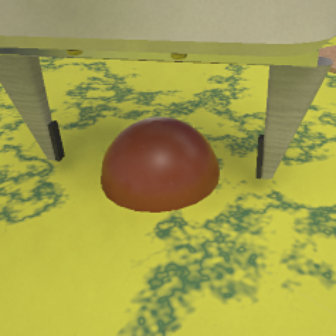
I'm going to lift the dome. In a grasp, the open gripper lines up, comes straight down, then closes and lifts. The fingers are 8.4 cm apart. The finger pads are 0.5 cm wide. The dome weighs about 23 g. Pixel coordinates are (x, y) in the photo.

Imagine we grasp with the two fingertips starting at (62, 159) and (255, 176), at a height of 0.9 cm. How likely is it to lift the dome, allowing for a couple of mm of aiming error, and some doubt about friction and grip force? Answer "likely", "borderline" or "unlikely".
borderline
